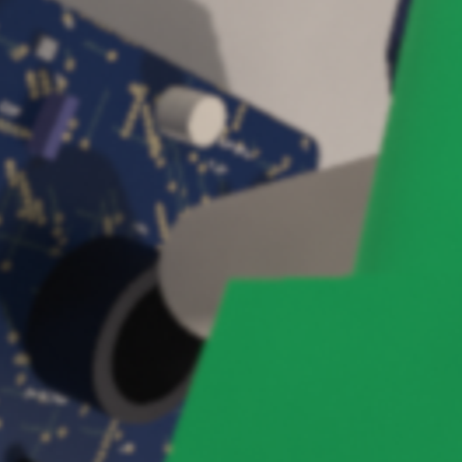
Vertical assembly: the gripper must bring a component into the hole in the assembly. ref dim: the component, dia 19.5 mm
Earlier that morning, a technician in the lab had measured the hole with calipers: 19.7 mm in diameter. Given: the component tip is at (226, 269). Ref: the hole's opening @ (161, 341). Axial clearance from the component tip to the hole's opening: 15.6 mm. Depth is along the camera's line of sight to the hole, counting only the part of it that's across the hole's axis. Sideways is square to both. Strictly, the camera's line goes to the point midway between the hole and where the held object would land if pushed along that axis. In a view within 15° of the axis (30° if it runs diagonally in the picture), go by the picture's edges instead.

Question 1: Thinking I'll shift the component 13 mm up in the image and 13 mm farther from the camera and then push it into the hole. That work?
No. That move goes the wrong way. Tilt the component's rear end 13° down in the image and 29° farther from the camera, pivoting on its leading end. Shift the component 13 mm down in the image and 13 mm farther from the camera. Then push it straight in.
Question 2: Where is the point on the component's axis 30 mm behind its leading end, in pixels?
(338, 246)
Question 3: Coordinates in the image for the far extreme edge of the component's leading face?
(288, 285)
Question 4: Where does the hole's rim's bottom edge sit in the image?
(133, 404)
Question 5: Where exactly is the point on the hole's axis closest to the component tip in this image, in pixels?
(241, 374)
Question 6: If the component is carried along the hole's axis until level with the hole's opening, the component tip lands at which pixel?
(144, 239)
